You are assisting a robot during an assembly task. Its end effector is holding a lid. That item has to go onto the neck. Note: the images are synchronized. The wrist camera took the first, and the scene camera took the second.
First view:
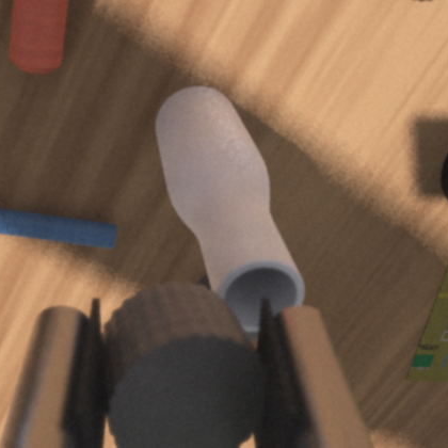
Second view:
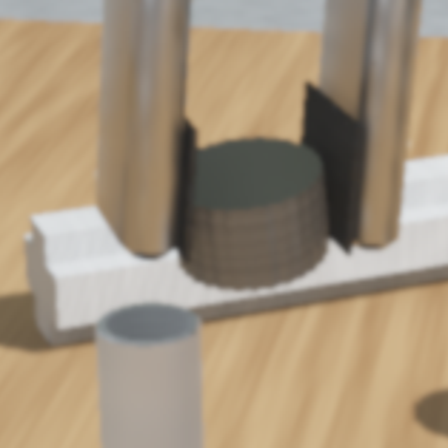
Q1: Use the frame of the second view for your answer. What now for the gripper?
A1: Tilt the lid's rear end 5 deg right and 8 deg farther from the camera, pivoting on its leading end. Shift the lid 14.3 mm left and 4.7 mm closer to the camera. Then push it straight on.

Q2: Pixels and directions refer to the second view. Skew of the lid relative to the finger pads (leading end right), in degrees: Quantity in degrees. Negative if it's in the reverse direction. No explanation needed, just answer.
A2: +12
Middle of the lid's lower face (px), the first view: [169, 345]
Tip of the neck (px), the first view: [260, 297]
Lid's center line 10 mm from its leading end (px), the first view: [186, 393]
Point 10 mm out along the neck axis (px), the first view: [277, 343]
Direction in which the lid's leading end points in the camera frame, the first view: [-0.20, -0.32, 0.93]
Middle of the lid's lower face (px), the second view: [253, 251]
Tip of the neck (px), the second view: [148, 322]
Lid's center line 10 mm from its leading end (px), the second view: [246, 186]
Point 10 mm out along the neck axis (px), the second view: [145, 253]
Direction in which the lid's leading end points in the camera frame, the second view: [0.08, 0.87, 0.49]
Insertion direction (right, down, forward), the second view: [0.00, 0.93, 0.37]
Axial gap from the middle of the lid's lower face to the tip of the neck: 8.0 mm
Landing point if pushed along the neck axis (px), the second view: [254, 305]
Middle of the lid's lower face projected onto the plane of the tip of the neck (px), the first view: [164, 308]

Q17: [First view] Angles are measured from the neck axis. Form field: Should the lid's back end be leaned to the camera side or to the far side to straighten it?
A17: The back end should be leaned 5° to the far side.

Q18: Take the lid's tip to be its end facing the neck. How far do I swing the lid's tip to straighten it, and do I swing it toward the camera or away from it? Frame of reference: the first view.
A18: 5°, toward the camera
